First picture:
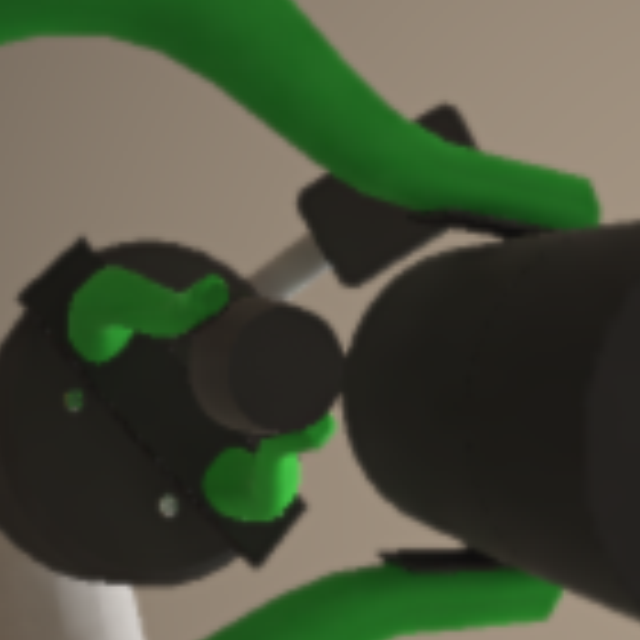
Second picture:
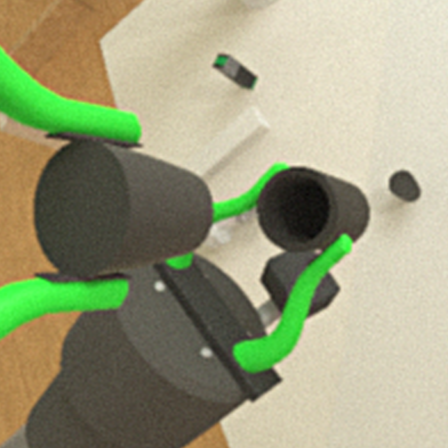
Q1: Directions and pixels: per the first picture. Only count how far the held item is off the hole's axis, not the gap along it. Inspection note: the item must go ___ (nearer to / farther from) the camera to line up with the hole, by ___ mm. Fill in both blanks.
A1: Farther from, 5 mm
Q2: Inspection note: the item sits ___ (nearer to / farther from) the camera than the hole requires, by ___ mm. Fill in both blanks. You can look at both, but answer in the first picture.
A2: Nearer to, 5 mm
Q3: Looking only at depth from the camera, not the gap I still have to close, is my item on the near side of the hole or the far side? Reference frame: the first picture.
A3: It's on the near side.
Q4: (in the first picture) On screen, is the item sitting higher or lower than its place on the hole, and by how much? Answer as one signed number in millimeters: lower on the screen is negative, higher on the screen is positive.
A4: -1 mm
